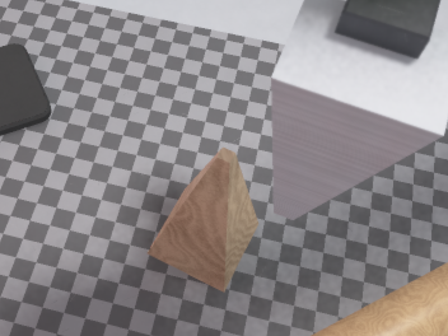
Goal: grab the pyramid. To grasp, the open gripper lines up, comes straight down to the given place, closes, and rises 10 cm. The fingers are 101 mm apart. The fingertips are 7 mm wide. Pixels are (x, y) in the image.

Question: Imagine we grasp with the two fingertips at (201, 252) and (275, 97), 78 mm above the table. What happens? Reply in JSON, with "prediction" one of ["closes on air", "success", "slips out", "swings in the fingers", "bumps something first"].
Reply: {"prediction": "success"}
